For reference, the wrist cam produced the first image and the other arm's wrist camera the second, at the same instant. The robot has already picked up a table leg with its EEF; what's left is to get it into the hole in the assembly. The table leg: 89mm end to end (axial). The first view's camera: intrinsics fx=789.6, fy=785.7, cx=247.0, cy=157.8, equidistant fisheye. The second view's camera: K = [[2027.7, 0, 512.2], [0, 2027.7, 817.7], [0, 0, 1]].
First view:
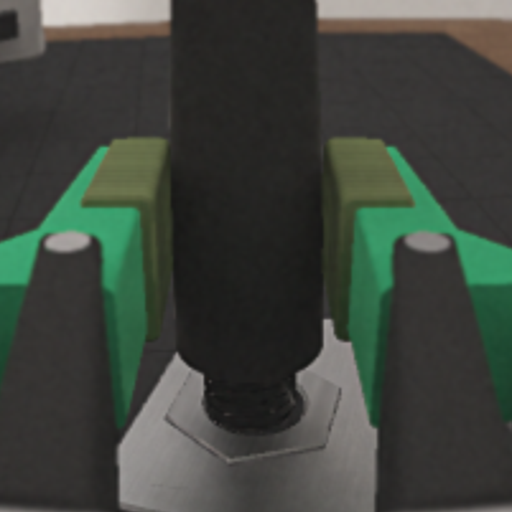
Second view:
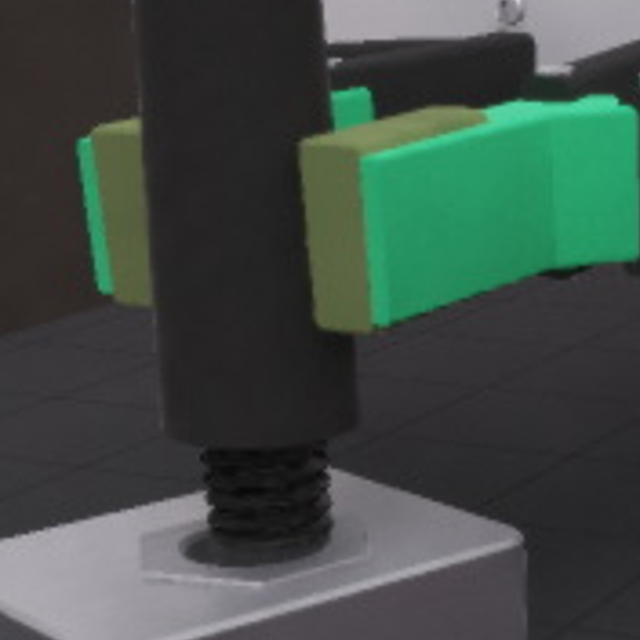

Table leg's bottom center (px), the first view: [250, 405]
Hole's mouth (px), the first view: [255, 401]
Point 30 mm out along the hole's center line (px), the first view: [256, 252]
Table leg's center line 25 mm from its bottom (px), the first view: [248, 281]
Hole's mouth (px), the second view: [254, 542]
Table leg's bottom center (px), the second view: [271, 532]
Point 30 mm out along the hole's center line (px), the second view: [232, 297]
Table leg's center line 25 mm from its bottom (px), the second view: [254, 330]
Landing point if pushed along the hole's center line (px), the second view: [271, 538]
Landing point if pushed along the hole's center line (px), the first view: [250, 409]
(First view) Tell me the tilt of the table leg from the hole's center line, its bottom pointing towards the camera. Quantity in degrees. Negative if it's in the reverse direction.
1
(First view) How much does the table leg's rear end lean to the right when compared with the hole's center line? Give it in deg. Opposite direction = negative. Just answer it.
-1
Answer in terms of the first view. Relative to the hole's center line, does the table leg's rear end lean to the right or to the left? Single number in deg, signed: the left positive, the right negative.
1
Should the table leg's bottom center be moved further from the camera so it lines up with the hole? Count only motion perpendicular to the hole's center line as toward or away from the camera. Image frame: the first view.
Yes
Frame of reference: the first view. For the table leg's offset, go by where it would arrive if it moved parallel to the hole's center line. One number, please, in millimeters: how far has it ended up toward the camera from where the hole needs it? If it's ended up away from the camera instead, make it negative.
+2.3 mm
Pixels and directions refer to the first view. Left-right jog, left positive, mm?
-0.8 mm
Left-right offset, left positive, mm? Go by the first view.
0.8 mm
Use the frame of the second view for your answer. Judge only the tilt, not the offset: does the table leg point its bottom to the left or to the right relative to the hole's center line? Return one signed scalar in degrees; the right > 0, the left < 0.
0
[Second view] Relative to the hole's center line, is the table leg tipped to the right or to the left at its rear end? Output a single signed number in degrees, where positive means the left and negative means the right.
0
